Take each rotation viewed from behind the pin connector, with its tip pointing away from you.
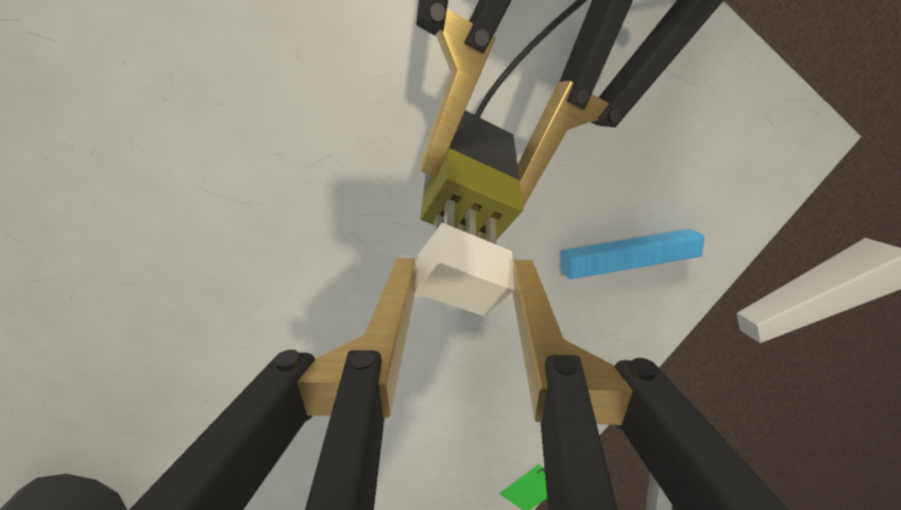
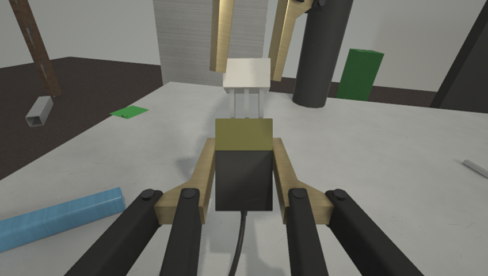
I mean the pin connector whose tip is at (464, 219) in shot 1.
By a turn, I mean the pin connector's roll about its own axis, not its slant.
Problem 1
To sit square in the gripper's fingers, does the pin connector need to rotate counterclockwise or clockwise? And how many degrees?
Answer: counterclockwise, 29°

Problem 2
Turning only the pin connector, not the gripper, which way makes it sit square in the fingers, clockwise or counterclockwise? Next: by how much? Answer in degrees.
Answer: counterclockwise, 29°
